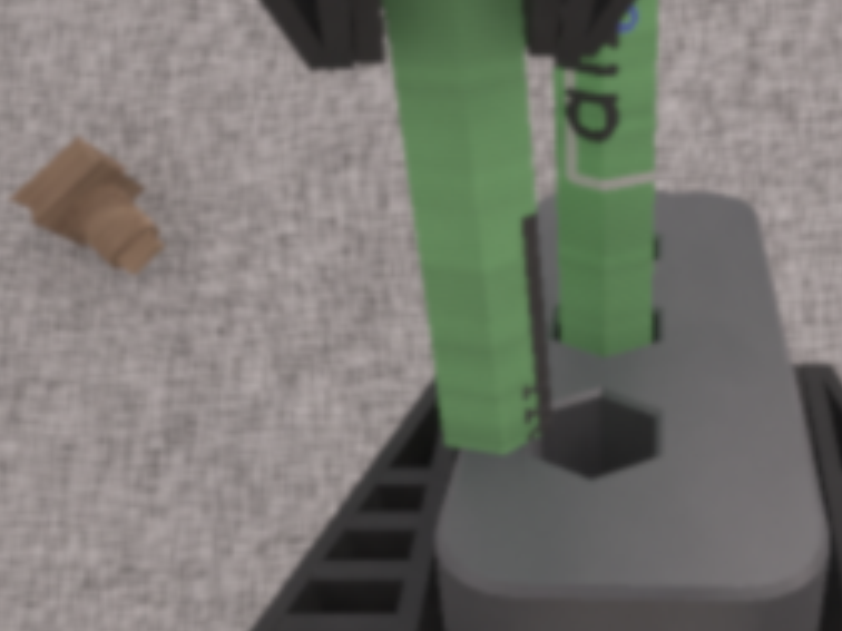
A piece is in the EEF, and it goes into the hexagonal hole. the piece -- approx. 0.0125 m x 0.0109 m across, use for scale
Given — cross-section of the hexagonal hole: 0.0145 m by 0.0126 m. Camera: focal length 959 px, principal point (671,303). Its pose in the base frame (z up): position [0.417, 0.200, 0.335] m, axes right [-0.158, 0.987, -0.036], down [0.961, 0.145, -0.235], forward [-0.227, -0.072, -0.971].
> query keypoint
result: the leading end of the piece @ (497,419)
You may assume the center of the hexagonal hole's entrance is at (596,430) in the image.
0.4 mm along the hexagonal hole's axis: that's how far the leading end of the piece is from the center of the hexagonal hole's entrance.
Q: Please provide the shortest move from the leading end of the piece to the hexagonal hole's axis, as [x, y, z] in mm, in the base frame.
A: [-0.7, 10.4, 0.2]
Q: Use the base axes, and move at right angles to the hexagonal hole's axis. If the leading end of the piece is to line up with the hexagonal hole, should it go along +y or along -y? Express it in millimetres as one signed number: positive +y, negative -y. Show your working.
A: Move right ≈ 10.1 mm, along [-0.23, 0.96, -0.16]
Move farther from the camera ≈ -2.5 mm, along [-0.64, -0.27, -0.72]
y: 10.1 × 0.96 + -2.5 × -0.27 = 10.4 mm
=> 10.4
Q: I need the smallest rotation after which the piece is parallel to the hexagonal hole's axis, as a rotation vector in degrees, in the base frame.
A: [-1, 1, -2]
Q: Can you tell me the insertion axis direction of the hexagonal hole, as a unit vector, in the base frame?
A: [0.73, 0.06, -0.68]
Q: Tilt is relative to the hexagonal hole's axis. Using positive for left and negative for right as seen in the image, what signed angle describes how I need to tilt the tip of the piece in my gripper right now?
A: 2°
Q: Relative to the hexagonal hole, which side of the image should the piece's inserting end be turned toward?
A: Left
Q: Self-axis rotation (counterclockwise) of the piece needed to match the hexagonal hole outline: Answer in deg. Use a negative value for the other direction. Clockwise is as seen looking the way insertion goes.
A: -14
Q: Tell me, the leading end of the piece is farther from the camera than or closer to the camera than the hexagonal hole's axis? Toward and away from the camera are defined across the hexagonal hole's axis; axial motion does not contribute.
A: Farther
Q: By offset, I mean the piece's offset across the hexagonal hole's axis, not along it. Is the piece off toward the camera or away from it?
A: away
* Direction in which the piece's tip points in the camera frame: [0.00, 0.88, 0.47]
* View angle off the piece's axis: 56 degrees
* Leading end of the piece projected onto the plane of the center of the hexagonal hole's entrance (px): (497,422)
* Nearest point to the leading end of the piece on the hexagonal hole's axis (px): (596,427)
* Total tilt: 2 degrees
